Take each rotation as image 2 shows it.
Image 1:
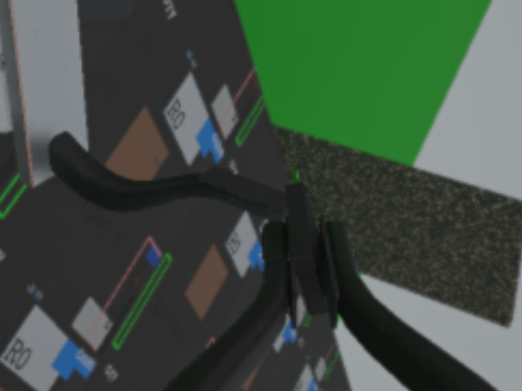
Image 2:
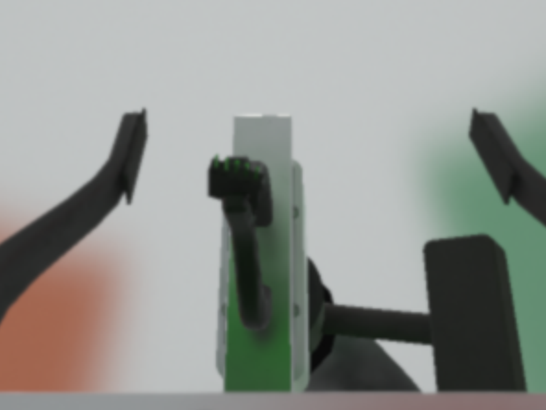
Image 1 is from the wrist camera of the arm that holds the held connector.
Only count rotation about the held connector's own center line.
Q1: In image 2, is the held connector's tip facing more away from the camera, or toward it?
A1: Toward
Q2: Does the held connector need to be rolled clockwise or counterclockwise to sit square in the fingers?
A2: Counterclockwise
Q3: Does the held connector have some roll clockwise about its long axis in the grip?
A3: Yes
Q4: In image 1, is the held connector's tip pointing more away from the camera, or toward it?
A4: Away
